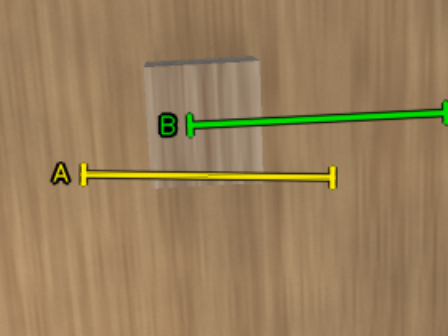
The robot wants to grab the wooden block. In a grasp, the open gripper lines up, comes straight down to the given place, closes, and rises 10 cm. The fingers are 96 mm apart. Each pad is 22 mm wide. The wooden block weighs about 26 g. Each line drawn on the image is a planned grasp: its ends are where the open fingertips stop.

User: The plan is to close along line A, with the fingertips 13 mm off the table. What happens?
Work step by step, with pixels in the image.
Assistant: Open fingertips: [83, 174] and [332, 177]
Way in: clear.
The fingers overlap it by 11 mm from their tips.
Width at the pads: 41 mm
Once gripped, the pads press on it head-on.
Weight: about 26 g
Center of mass: [203, 120], 19 mm horizontally from the middle of where it's gripped
The pads can hold that.
Answer: It's held firmly, and lifts cleanly.
